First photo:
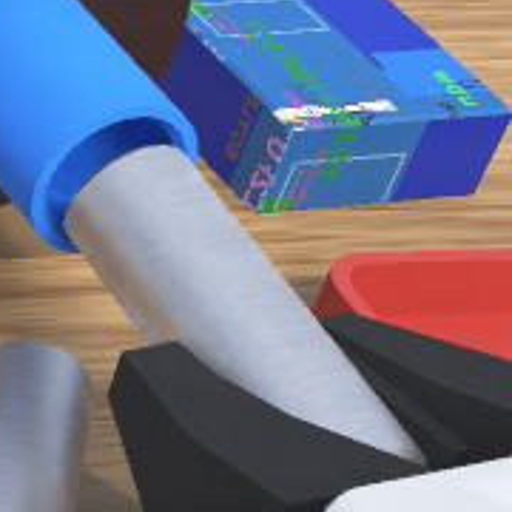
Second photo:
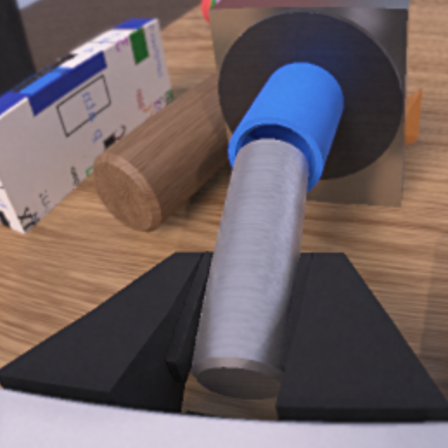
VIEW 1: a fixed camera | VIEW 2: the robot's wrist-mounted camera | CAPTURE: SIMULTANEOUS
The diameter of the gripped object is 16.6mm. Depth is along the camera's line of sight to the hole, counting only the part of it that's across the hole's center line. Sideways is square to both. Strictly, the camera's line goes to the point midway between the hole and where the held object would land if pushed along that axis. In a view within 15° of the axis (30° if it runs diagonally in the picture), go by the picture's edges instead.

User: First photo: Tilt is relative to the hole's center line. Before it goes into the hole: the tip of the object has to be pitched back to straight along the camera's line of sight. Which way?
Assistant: Away from the lens
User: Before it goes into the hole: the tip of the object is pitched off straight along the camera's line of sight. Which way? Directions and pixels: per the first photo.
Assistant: Toward the lens
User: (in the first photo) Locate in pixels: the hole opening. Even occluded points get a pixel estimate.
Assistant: (114, 180)
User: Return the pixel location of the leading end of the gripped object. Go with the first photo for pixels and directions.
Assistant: (120, 188)
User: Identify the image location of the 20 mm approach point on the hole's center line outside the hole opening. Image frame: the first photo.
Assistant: (198, 277)
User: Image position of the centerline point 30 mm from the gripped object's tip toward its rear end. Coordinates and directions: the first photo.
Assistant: (257, 366)
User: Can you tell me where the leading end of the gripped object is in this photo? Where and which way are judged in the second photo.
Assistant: (272, 163)
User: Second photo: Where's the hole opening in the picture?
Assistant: (274, 159)
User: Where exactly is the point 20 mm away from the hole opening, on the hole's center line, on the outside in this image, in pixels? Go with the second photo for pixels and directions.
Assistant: (248, 216)
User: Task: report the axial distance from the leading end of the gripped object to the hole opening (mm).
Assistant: 1.6 mm
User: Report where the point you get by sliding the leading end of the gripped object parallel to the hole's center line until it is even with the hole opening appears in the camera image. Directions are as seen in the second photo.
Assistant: (274, 159)
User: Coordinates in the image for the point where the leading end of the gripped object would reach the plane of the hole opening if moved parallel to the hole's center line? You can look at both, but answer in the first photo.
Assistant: (114, 180)
